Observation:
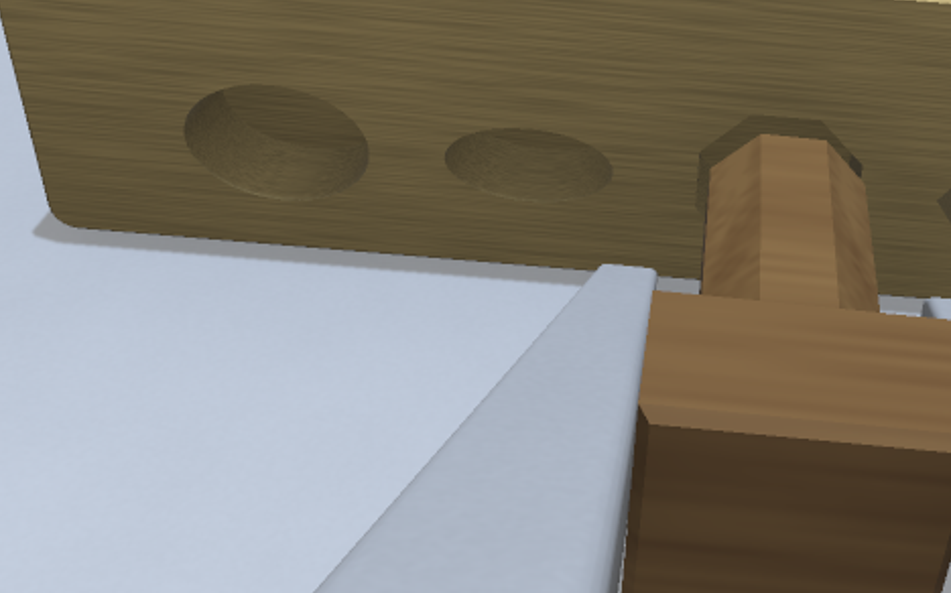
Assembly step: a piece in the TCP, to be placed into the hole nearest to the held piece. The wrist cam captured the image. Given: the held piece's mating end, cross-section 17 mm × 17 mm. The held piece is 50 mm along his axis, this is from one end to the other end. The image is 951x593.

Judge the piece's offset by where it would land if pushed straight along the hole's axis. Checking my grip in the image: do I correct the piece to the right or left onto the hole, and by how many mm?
Left, 1 mm
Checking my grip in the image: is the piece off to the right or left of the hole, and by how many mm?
Right, 1 mm
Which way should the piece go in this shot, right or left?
It should go left.
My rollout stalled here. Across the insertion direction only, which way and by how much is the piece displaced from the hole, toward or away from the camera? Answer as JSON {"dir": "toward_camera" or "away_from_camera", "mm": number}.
{"dir": "toward_camera", "mm": 5}
